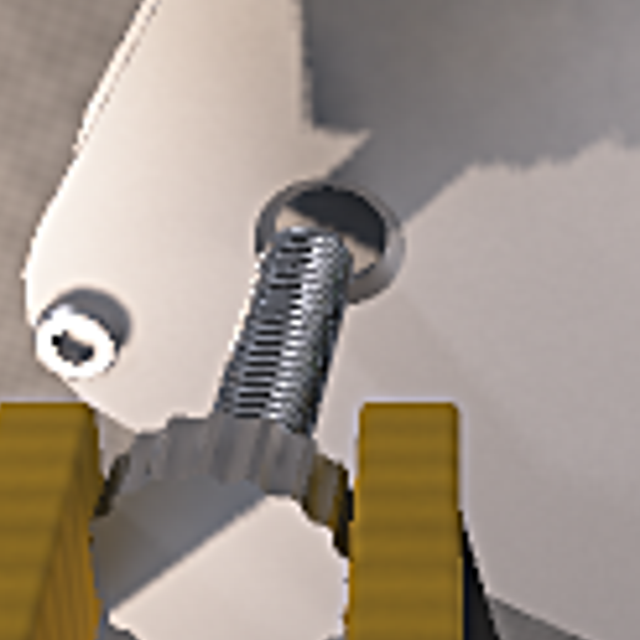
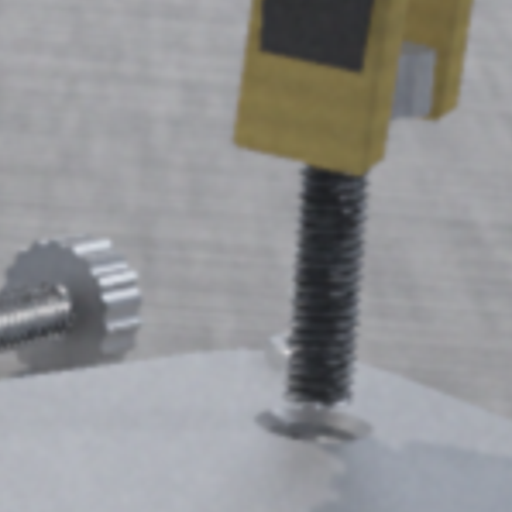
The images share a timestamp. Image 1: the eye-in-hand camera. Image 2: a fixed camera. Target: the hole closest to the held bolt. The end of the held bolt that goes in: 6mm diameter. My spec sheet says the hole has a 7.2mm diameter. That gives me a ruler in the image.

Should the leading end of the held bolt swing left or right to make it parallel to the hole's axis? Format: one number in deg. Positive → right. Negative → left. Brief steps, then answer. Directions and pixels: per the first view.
Leading end at (309, 261)
20 mm back along its center line: (250, 465)
If it were straight, that would be at (270, 452)
The difference has a component of 16.7 px left
At about 18.22 px/mm, that's 16.7 / 18.22 = 0.9 mm
Its tail end leans asin(0.9 / 20) = 3° that way, so its leading end points right
Answer: -3
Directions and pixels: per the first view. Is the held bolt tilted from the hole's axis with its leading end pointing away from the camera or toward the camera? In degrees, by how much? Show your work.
Leading end at (309, 261)
20 mm back along its center line: (250, 465)
If it were straight, that would be at (270, 452)
The difference has a component of 17.3 px away from the camera
At about 14.19 px/mm, that's 17.3 / 14.19 = 1.2 mm
Its tail end leans asin(1.2 / 20) = 3° that way, so its leading end points toward the camera
Answer: toward, 3°
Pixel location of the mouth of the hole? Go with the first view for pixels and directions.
(329, 243)
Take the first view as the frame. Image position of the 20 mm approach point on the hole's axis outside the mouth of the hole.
(294, 430)
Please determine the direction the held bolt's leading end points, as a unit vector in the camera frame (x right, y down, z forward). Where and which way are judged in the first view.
[0.11, -0.62, 0.77]
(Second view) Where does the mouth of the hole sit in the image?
(314, 424)
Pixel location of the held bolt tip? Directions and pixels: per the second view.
(317, 400)
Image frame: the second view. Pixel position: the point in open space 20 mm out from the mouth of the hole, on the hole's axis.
(340, 184)
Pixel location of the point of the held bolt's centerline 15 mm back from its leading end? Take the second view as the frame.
(331, 218)
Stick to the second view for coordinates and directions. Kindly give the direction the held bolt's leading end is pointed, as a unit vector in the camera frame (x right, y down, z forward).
[-0.09, 0.99, 0.09]
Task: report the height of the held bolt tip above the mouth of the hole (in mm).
1.7 mm
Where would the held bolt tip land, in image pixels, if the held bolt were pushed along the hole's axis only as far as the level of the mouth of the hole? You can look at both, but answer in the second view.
(315, 420)
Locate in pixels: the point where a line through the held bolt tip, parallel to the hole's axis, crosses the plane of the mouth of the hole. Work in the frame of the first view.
(311, 247)
